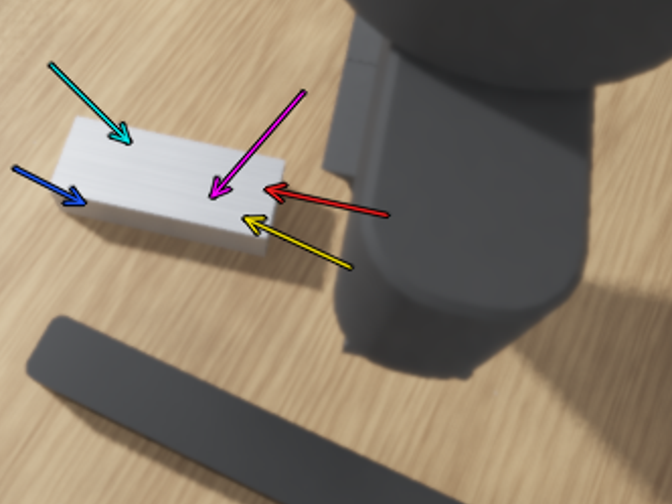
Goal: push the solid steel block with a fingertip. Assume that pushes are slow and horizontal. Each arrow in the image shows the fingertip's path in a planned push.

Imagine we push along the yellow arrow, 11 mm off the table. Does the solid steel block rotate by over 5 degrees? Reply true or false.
false

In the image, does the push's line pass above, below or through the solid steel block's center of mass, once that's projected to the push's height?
Through it

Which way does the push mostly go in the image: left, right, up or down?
left

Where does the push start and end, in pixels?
From (350, 267) to (246, 218)
